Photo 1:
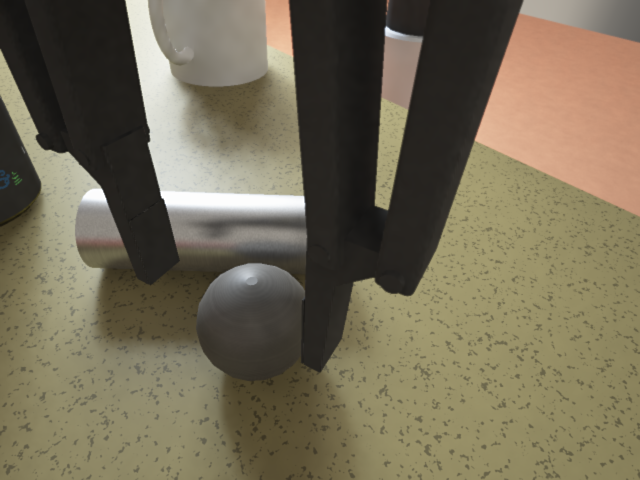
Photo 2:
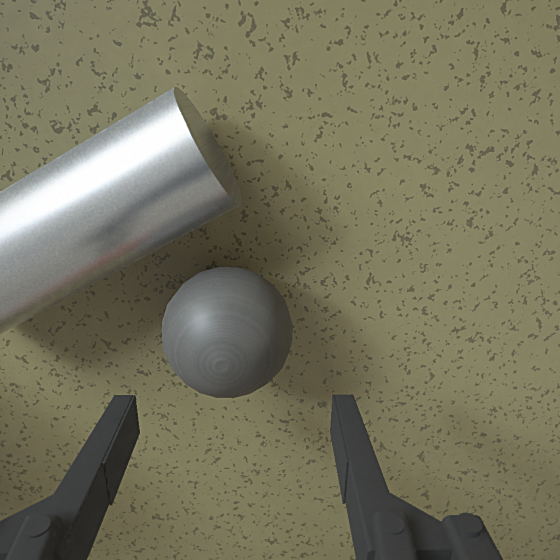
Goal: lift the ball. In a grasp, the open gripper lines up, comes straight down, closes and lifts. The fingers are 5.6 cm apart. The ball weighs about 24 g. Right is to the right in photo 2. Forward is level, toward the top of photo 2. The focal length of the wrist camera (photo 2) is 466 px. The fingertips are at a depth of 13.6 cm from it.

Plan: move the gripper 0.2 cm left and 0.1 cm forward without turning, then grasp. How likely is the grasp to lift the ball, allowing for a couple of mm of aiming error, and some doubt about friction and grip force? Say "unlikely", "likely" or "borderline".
unlikely

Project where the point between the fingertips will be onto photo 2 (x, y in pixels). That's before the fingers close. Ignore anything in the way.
(227, 412)

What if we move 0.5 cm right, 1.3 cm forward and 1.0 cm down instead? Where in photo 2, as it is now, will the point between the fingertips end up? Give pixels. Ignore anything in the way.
(250, 355)

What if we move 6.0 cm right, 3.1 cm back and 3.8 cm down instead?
(396, 414)

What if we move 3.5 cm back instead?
(238, 505)
